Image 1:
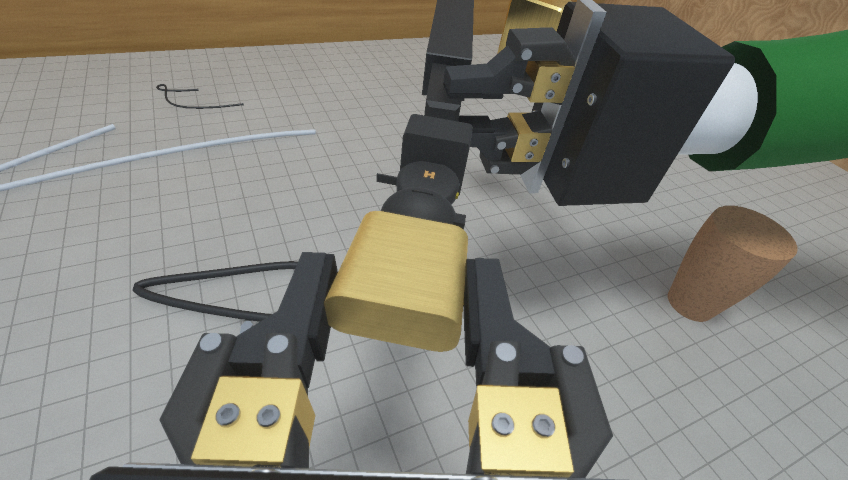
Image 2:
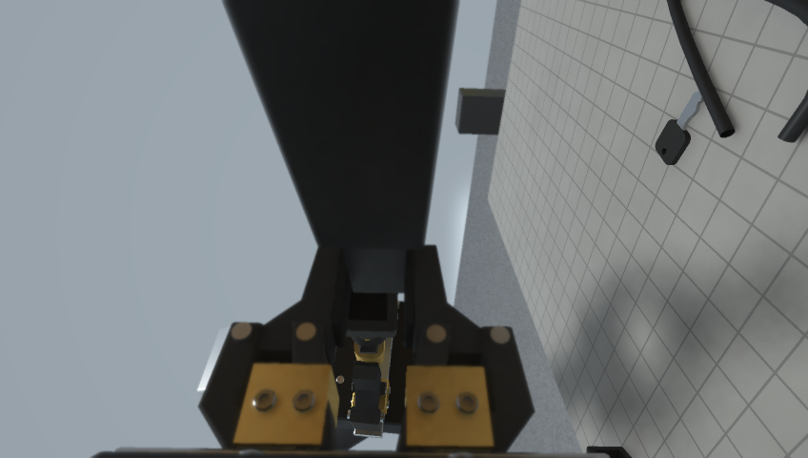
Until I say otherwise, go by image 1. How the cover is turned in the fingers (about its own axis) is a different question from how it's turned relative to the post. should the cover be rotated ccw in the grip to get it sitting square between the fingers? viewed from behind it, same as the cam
yes
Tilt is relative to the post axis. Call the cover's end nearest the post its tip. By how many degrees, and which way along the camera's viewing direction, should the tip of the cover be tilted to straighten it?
2° toward the camera
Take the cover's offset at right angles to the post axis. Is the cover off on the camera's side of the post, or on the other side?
the camera's side
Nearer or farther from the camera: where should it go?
farther
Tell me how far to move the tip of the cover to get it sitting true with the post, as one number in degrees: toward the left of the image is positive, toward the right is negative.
4°
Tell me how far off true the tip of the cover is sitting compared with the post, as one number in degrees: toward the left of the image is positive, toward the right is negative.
-4°
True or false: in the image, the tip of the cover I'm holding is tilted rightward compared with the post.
True
